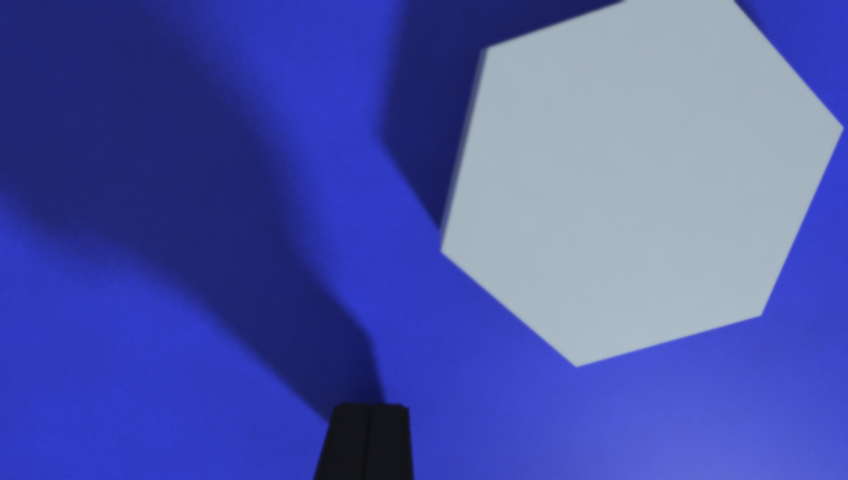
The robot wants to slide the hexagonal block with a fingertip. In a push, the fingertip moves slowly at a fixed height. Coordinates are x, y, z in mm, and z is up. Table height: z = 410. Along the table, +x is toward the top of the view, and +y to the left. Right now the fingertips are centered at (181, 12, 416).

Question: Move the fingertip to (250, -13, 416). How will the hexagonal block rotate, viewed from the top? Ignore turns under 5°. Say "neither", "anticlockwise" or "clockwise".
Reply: clockwise

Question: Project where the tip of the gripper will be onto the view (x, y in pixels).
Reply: (503, 99)

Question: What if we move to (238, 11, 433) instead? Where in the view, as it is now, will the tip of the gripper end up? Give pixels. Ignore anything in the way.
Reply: (359, 187)

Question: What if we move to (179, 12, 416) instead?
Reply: (373, 437)
